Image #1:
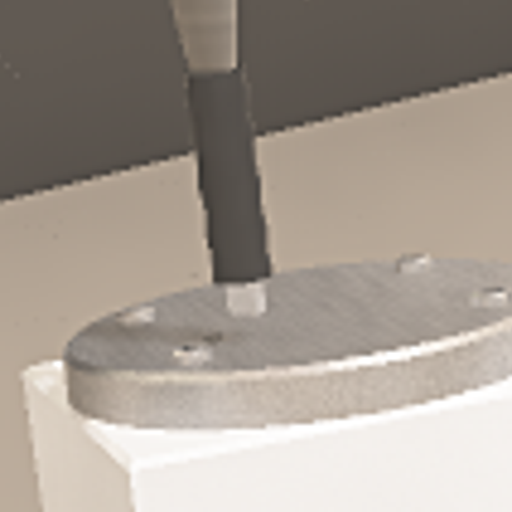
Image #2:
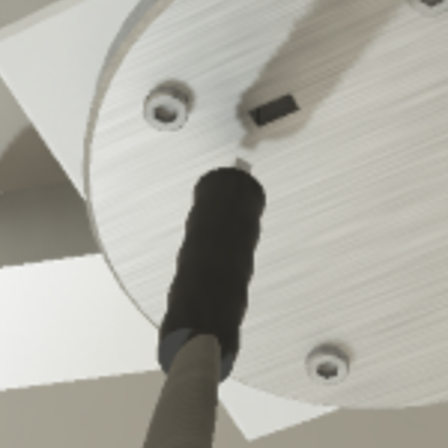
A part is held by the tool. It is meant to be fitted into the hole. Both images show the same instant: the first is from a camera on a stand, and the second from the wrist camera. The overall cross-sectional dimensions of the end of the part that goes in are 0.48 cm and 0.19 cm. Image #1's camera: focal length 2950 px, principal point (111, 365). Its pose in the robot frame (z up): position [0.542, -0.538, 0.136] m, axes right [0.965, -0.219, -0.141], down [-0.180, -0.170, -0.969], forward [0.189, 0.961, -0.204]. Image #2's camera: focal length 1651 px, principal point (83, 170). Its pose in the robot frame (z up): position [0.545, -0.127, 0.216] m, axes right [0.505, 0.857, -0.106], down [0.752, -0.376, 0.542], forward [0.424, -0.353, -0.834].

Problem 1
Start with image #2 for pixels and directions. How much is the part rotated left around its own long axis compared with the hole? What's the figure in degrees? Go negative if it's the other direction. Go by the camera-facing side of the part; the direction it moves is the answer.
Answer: 33
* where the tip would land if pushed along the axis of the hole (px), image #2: (235, 154)
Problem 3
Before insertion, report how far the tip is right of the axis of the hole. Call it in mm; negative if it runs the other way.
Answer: -4
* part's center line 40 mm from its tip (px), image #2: (182, 416)
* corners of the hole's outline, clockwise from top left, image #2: (247, 111), (290, 92), (300, 109), (257, 128)
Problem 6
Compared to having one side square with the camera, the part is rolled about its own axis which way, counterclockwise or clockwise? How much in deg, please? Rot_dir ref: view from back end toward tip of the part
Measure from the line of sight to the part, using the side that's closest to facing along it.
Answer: clockwise, 19°
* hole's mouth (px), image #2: (273, 110)
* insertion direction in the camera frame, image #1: [0.14, 0.97, 0.20]
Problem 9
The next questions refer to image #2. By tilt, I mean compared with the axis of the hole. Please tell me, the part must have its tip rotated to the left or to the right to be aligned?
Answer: To the left.
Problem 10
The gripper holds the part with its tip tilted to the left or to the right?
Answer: The tip is tilted to the right.
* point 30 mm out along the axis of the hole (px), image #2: (270, 272)
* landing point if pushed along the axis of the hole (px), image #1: (251, 342)
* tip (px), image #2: (234, 173)
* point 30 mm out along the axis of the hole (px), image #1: (184, 109)
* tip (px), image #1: (248, 312)
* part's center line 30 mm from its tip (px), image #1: (215, 83)
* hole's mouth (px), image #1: (215, 338)
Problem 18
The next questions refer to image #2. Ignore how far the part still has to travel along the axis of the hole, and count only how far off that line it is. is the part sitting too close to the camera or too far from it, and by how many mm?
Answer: too far from the camera, 6 mm
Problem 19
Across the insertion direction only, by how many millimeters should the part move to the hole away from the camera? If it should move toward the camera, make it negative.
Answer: -6 mm
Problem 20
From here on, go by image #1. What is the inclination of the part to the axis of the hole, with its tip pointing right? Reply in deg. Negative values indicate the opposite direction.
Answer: 1
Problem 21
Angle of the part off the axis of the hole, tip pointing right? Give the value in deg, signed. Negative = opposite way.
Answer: 1
